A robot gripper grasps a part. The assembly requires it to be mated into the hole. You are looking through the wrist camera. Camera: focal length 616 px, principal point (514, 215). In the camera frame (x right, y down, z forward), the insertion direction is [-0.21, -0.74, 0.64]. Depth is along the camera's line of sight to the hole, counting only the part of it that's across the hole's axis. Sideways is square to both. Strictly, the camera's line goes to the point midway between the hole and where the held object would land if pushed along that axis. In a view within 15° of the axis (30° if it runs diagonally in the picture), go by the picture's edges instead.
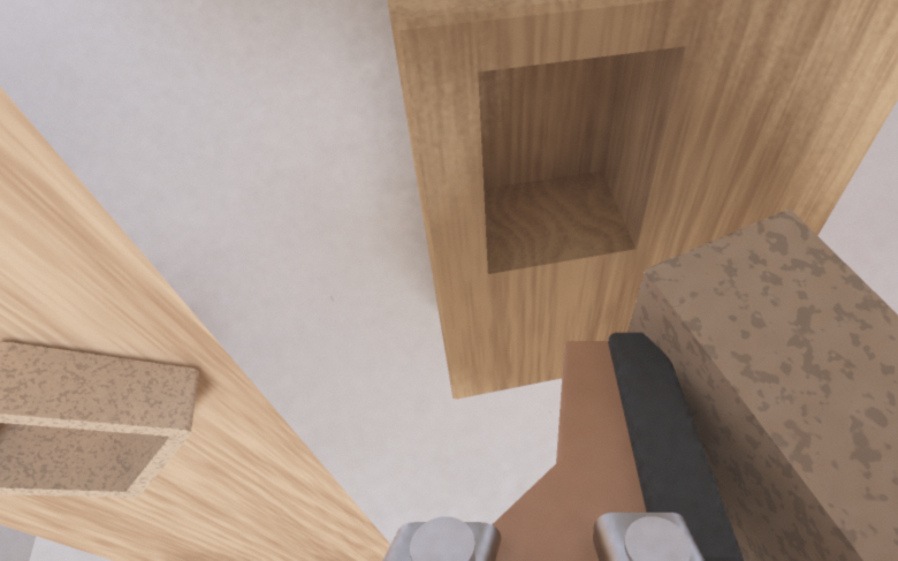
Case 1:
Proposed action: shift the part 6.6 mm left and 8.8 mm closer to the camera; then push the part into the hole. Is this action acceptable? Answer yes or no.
No. Tilt the part's back end 12° left and 6° closer to the camera, pivoting on its leading end. Then make that move, and slide it straight in.
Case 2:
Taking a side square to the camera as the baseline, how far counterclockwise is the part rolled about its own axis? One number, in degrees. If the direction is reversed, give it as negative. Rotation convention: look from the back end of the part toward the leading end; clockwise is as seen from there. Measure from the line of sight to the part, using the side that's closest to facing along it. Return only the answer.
-29
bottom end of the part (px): (685, 317)
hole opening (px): (572, 177)
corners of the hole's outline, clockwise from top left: (478, 71), (686, 46), (636, 249), (487, 274)
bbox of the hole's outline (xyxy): [478, 46, 686, 274]
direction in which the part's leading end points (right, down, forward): [-0.43, -0.69, 0.58]
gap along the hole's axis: 22.1 mm
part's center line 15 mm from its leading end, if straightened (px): (736, 430)
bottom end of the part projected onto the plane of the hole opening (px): (628, 195)
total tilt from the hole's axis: 14°
